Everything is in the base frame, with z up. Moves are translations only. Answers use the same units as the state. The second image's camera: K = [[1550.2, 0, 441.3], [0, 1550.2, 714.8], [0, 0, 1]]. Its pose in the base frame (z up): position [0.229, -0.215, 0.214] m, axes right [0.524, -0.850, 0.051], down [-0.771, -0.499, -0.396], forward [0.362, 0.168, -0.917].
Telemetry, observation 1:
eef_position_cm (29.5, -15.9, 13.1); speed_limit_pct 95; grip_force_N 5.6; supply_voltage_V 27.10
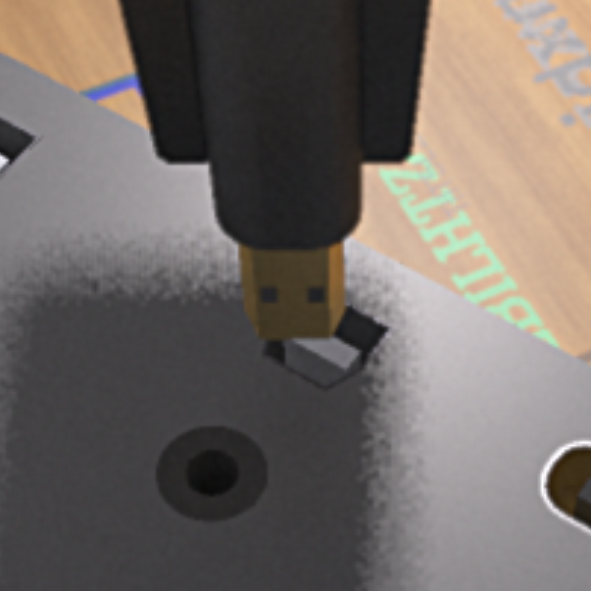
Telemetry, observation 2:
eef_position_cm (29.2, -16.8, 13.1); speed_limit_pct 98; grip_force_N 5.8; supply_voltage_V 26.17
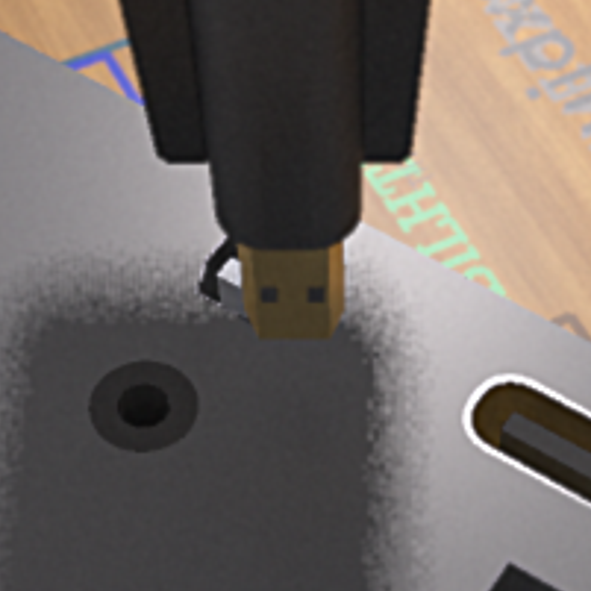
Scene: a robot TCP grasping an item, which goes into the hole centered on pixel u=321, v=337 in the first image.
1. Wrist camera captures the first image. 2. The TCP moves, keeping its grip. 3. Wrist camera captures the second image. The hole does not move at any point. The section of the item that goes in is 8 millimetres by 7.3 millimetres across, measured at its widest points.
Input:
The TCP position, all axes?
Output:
(29.2, -16.8, 13.1)
